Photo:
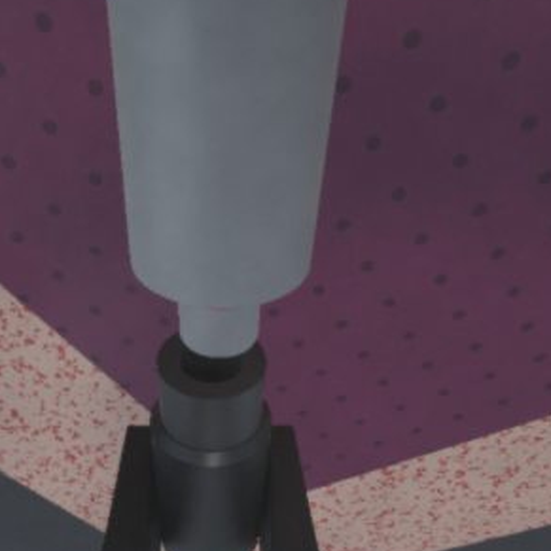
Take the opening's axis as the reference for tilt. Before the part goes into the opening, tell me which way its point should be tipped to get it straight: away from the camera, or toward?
Away

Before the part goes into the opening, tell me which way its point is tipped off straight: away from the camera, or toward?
Toward

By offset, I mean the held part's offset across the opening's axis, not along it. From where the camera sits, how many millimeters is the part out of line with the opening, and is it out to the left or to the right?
1 mm, to the right

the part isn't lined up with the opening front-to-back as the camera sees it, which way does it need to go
back, away from the camera
